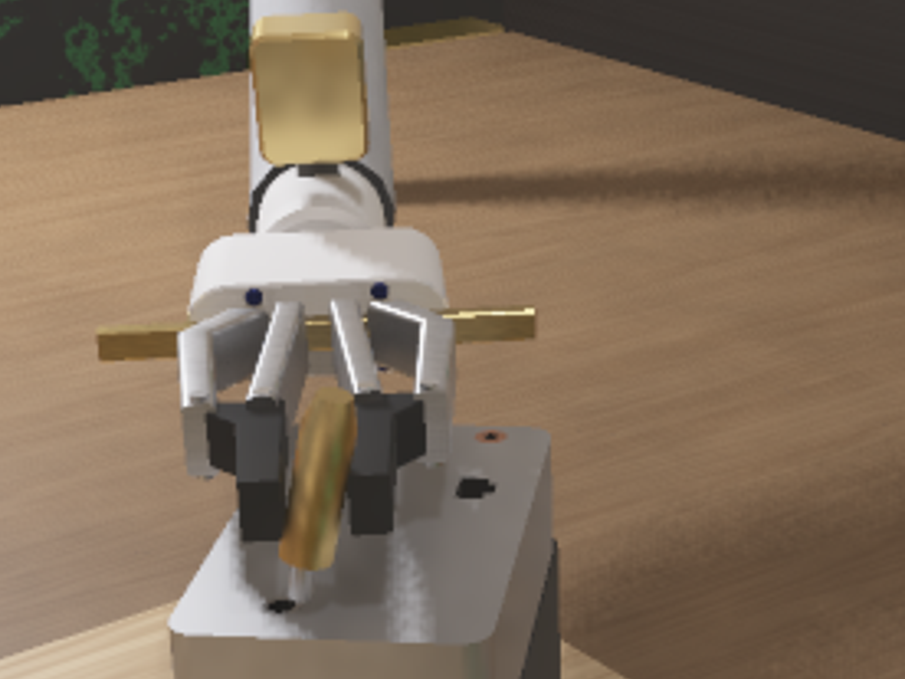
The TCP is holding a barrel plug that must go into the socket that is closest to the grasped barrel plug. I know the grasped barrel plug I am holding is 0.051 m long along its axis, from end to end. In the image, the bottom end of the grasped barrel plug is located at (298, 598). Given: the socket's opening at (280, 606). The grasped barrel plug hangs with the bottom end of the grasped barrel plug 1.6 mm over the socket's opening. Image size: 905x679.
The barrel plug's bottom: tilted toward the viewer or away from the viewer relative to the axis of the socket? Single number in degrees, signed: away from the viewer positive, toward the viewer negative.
+4
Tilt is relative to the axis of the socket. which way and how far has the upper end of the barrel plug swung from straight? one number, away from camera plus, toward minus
-4°
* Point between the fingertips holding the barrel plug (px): (315, 508)
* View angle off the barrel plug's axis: 60°
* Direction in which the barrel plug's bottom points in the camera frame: [-0.21, 0.90, 0.39]
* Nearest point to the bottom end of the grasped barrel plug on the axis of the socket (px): (280, 600)
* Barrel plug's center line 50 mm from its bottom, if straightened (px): (283, 390)
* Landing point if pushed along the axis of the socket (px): (298, 605)
